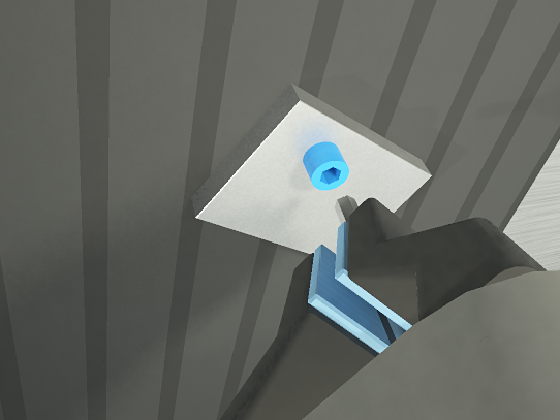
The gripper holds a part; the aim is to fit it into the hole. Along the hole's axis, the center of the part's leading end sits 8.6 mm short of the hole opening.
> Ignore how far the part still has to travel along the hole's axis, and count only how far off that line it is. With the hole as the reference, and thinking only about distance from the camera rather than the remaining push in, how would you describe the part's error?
Further from the camera than the target

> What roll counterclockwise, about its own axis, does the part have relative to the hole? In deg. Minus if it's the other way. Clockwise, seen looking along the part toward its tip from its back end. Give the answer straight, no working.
-0.7

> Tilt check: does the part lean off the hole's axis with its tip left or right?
Right

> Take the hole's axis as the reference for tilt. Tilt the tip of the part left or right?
Left

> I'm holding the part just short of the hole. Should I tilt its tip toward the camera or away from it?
Toward the camera.

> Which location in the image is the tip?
(344, 202)

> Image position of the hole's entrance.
(330, 175)

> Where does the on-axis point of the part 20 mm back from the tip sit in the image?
(373, 269)

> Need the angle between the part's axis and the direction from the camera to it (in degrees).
48.7

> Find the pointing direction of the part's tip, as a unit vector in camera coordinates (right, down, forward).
[-0.33, -0.64, 0.69]

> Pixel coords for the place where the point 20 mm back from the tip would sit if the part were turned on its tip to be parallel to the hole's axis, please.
(376, 270)

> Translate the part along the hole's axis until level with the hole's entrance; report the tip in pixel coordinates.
(332, 177)
